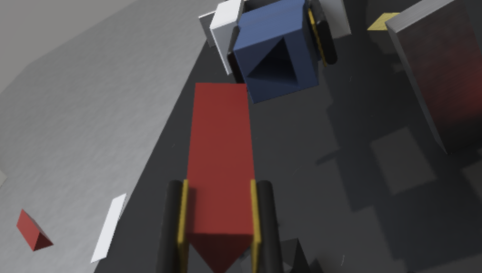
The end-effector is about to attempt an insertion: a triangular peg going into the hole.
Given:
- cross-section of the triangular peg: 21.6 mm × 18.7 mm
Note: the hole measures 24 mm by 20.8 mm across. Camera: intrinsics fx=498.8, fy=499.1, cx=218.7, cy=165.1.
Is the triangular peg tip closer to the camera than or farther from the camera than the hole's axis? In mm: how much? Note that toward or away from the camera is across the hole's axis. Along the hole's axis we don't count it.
16.6 mm farther
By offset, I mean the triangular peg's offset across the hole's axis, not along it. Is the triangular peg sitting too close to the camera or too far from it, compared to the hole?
Too far
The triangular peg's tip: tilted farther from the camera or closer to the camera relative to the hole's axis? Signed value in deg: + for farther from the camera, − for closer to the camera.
-2
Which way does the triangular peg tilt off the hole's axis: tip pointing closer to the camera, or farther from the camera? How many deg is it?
2° closer
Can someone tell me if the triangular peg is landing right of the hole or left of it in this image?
It's landing left of it.
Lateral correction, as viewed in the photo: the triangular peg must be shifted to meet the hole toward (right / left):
Right
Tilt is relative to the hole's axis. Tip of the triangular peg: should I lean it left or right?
Right.
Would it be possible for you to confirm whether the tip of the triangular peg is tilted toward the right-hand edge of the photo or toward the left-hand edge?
It is tilted toward the left-hand edge.
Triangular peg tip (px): (220, 96)
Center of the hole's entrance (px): (276, 67)
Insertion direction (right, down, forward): [0.15, -0.52, 0.84]
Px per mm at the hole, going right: 2.3
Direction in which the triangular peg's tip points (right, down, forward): [0.00, -0.58, 0.81]
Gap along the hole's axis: 6.0 mm
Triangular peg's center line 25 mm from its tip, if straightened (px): (211, 121)
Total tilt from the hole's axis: 9°
